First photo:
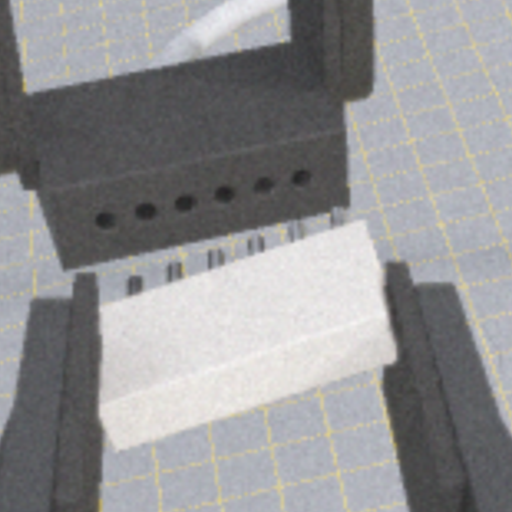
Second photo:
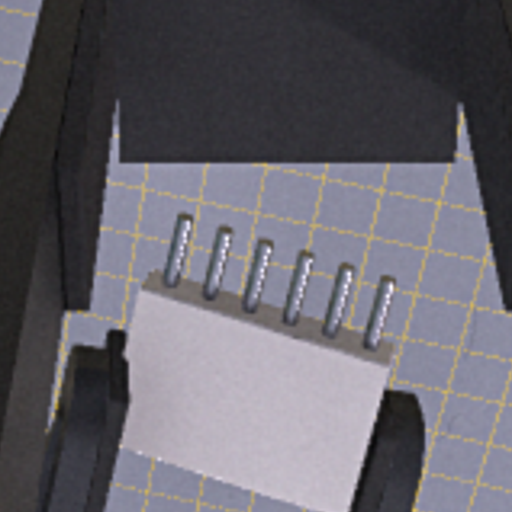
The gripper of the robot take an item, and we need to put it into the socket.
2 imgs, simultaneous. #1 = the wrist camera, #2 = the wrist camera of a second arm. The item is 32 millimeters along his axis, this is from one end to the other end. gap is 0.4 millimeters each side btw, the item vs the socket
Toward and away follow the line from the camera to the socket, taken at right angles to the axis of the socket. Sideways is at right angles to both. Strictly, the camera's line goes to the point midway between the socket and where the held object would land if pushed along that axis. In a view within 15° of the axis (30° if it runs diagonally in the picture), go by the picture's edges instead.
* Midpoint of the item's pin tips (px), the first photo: (235, 248)
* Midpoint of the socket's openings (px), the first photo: (205, 200)
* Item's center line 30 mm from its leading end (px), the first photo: (246, 375)
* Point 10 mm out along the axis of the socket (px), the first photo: (226, 244)
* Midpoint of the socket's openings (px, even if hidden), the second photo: (286, 135)
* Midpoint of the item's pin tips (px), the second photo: (286, 247)
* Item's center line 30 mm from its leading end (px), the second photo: (231, 457)
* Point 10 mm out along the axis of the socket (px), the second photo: (285, 205)
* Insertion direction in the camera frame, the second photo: [0.00, -0.87, -0.48]
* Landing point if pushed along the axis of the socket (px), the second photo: (287, 146)
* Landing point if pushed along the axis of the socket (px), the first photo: (204, 184)
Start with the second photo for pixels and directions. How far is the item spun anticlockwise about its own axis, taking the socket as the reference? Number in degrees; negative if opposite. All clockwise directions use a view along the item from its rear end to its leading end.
14
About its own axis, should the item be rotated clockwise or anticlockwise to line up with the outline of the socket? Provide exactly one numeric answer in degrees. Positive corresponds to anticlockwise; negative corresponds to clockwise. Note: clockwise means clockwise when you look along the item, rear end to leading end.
-14
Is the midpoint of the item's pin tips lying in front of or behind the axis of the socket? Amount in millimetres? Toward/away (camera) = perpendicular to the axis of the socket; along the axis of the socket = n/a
In front, 2.4 mm
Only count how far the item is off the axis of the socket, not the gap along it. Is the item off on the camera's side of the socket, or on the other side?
the camera's side
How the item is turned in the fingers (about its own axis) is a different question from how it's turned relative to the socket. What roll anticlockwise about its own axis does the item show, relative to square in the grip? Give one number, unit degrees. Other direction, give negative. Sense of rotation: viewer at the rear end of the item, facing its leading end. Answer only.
18
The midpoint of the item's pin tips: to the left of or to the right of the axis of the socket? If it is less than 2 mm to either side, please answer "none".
none
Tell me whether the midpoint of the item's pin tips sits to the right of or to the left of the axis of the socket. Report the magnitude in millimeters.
Right, 0.1 mm
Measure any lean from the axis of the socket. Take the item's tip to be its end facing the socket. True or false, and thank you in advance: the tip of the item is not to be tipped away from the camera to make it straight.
True
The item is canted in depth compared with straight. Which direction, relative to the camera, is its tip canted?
Away from the camera
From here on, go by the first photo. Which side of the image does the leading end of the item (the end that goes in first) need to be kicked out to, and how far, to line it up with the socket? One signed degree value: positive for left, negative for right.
9°
